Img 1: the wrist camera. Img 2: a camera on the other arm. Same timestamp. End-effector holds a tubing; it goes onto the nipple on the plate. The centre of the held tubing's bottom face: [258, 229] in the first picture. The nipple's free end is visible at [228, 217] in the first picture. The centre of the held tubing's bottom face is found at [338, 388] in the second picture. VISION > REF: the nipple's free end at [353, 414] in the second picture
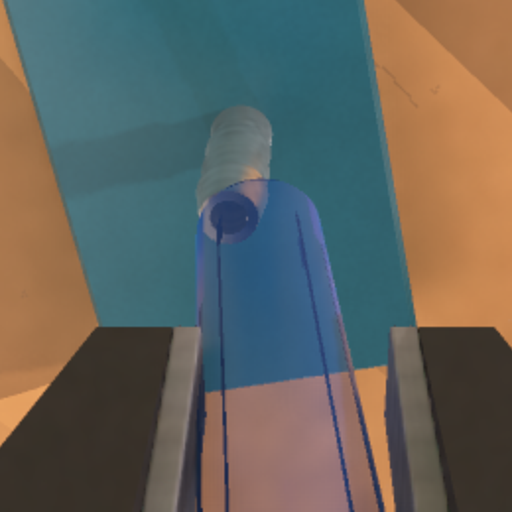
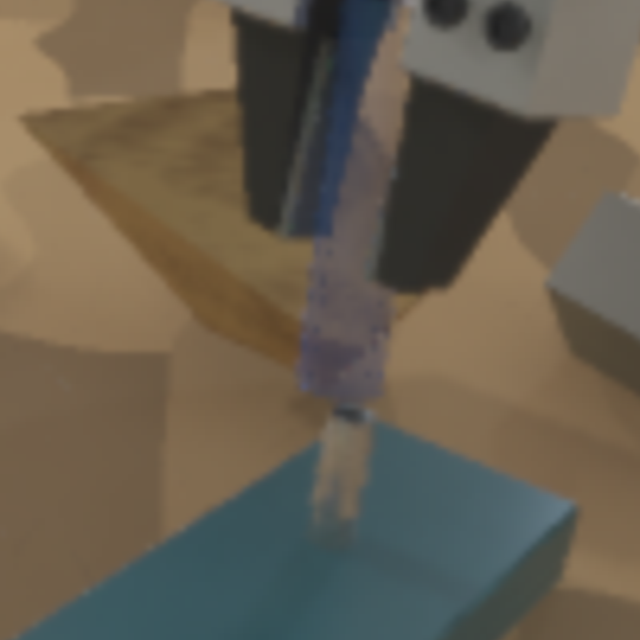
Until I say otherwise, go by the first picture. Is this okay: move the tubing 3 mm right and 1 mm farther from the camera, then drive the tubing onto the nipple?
Not yet. That move goes the wrong way. Swing the tubing's tail end 7° left and 5° closer to the camera, pivoting on its leading end. Move the tubing 3 mm left and 1 mm farther from the camera. Then guide it straight on.
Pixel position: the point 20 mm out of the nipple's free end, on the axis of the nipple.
[205, 373]
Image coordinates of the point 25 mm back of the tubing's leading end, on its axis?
[287, 490]
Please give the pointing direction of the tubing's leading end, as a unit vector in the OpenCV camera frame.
[-0.11, -0.39, 0.91]
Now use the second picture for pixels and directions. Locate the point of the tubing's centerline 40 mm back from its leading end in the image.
[381, 64]
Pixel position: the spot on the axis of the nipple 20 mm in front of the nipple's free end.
[379, 264]
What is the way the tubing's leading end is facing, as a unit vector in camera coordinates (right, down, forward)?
[-0.09, 0.92, 0.37]
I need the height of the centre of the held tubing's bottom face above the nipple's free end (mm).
2 mm
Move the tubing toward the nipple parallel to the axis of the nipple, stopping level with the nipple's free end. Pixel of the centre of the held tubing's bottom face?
[335, 405]
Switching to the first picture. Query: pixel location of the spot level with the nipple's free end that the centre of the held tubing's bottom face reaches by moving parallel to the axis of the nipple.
[259, 215]
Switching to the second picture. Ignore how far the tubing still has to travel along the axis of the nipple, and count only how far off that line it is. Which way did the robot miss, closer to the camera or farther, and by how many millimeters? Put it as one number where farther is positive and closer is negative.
+1 mm
